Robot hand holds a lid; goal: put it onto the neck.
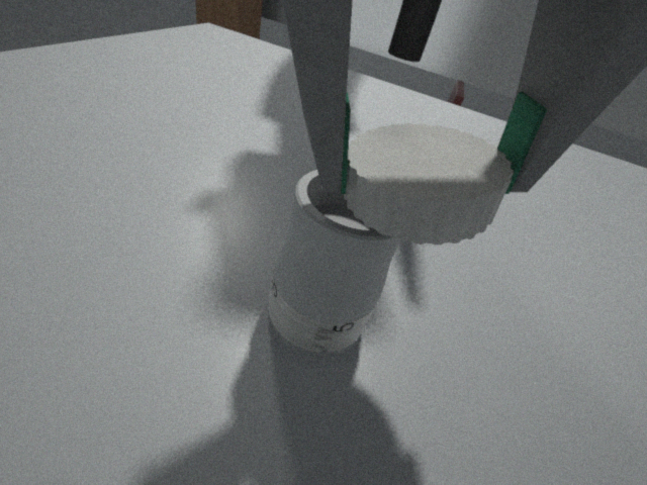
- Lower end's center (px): (416, 195)
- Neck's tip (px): (354, 198)
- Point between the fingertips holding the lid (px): (420, 182)
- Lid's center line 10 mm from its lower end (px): (424, 164)
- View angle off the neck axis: 58.1°
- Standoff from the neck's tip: 8.8 mm
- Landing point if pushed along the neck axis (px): (405, 219)
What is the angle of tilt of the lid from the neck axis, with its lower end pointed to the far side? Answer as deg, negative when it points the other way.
4.4
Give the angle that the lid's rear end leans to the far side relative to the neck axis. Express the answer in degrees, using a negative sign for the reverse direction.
-4.4
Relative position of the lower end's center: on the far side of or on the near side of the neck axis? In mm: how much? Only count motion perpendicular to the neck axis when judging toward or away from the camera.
1.0 mm to the near side
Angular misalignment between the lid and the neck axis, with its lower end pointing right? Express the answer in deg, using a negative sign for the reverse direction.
11.5
